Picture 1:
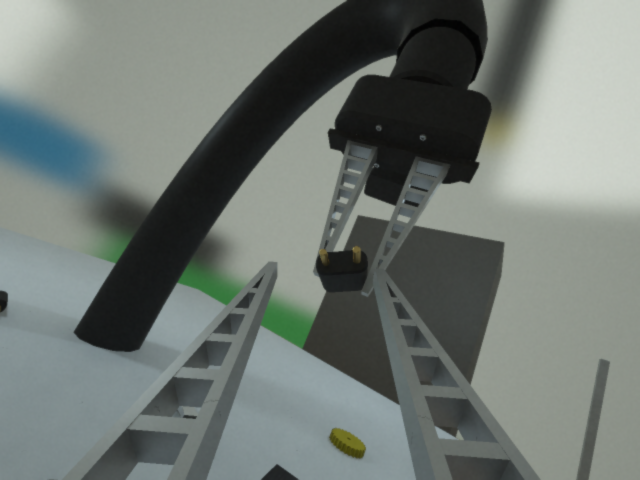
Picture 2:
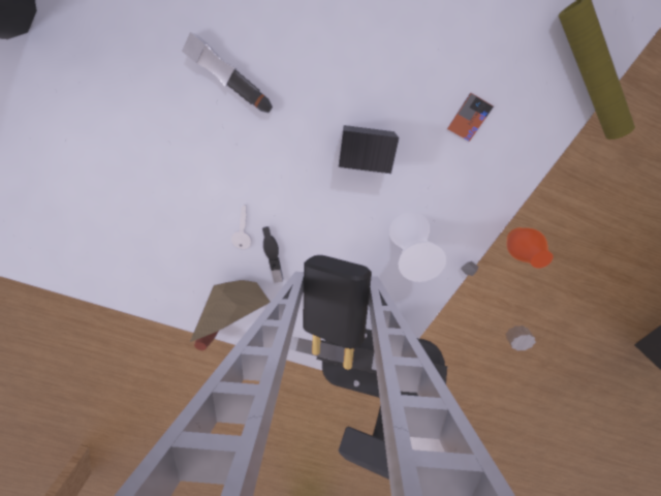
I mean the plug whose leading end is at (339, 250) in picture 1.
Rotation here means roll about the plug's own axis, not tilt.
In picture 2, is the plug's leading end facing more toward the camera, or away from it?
away
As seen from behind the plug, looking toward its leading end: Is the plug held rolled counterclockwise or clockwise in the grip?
clockwise
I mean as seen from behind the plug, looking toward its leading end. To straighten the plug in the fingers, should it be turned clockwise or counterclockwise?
counterclockwise
